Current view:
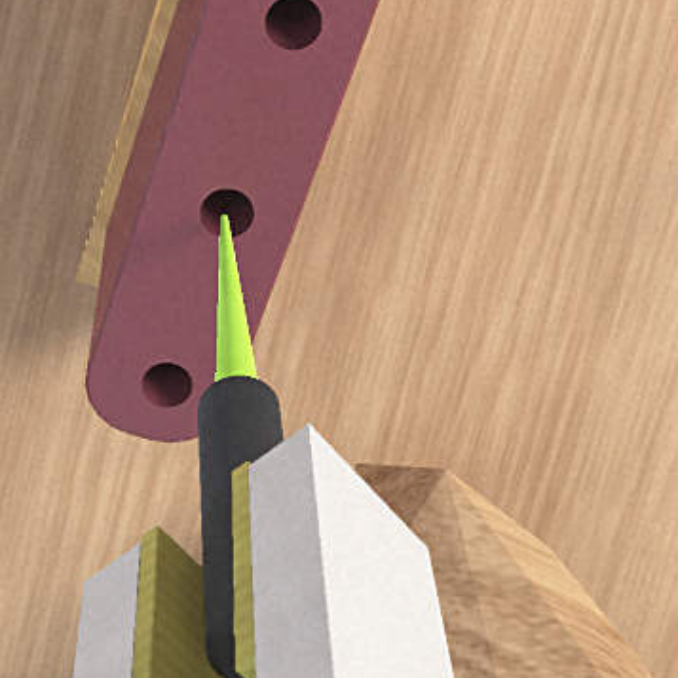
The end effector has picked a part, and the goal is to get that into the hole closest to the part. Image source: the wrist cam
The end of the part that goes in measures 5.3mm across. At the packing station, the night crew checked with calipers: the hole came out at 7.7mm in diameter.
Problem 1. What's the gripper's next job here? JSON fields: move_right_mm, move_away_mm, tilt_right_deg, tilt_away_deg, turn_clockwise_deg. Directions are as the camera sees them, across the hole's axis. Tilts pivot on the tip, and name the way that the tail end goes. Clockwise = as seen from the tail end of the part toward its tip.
{"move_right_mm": 0.4, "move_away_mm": -0.7, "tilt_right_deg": -2, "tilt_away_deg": -2, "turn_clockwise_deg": 0}
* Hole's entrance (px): (226, 213)
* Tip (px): (224, 218)
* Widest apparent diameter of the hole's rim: 54 px
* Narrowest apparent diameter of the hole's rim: 49 px
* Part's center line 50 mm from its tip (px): (238, 410)
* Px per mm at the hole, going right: 7.1
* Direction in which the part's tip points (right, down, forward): [-0.03, -0.46, 0.89]
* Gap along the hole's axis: 0.2 mm
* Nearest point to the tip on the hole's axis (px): (226, 214)
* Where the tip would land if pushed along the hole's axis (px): (224, 217)
